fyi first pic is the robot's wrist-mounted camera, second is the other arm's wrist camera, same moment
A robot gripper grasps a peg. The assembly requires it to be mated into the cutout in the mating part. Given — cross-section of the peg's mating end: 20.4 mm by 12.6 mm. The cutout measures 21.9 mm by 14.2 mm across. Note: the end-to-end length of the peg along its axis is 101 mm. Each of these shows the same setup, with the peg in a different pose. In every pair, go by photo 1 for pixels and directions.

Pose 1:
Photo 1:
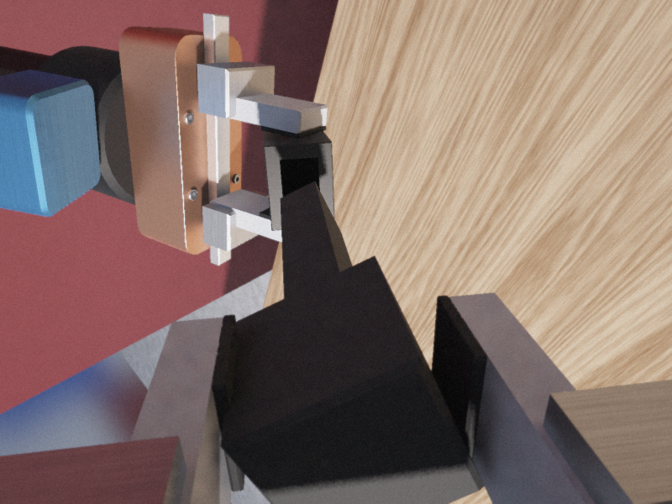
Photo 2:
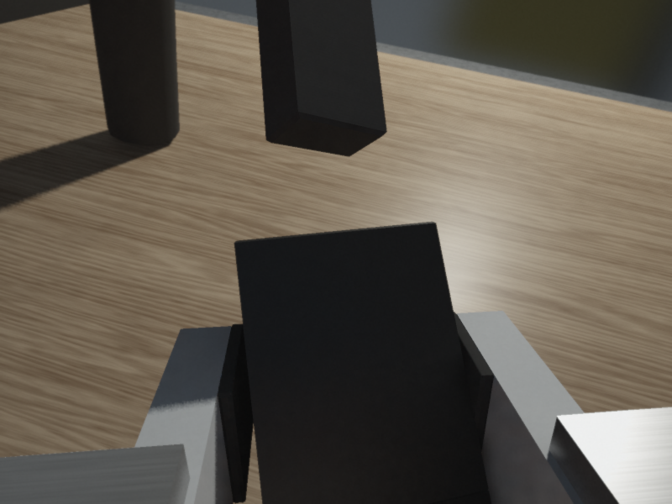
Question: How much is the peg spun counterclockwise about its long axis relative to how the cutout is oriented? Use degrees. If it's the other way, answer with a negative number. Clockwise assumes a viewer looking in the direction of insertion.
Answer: 24

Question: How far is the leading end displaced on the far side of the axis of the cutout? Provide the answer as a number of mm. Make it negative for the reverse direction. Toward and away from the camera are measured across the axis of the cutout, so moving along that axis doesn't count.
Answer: 4.0

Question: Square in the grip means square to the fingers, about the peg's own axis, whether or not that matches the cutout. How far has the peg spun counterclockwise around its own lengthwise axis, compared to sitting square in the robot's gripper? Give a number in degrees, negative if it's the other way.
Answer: 24

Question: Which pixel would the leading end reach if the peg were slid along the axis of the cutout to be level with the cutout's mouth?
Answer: (306, 197)

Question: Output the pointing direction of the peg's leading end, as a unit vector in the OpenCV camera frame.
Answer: [-0.12, -0.43, 0.89]

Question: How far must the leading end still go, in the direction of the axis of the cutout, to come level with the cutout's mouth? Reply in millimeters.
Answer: 21.9 mm

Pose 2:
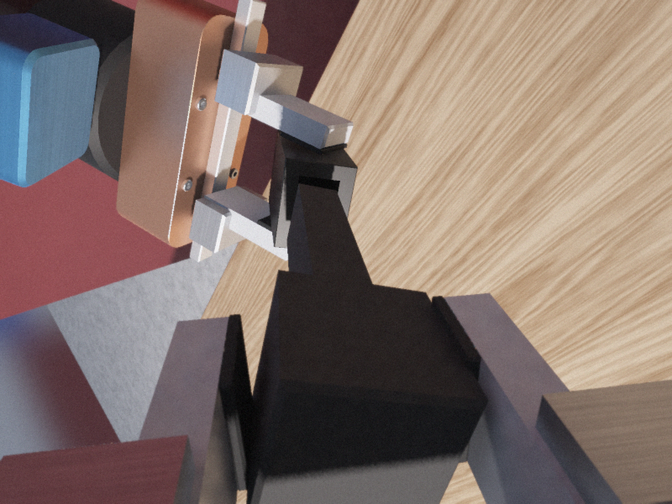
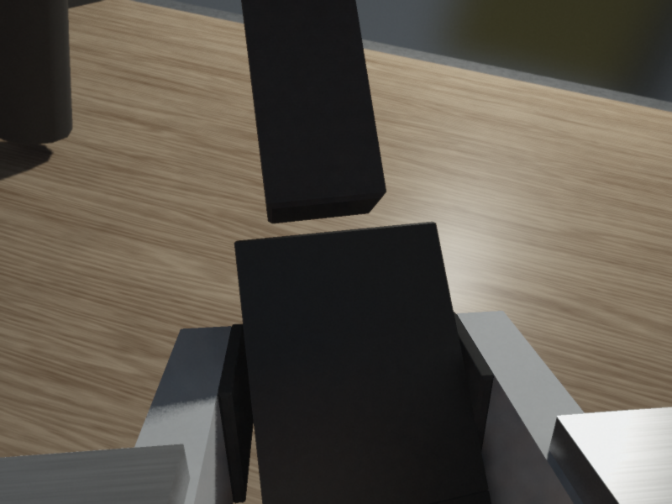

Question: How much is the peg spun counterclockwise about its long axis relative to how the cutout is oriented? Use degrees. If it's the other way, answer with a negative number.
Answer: -3

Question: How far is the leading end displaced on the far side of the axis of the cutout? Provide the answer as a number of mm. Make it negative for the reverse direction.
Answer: -0.7

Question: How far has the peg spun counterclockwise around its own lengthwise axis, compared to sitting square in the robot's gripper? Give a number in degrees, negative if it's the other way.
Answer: -15

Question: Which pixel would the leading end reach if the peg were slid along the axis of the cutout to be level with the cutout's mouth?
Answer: (308, 208)

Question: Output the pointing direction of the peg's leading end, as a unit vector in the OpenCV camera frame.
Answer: [-0.12, -0.43, 0.89]

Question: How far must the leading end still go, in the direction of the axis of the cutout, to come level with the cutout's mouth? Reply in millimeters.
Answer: 6.2 mm
